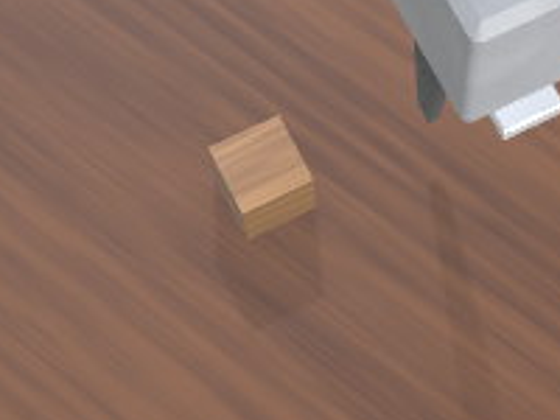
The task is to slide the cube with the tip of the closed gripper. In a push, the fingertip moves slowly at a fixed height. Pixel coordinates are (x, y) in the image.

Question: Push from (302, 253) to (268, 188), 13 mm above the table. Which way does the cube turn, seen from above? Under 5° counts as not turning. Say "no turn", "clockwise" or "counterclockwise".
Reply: no turn
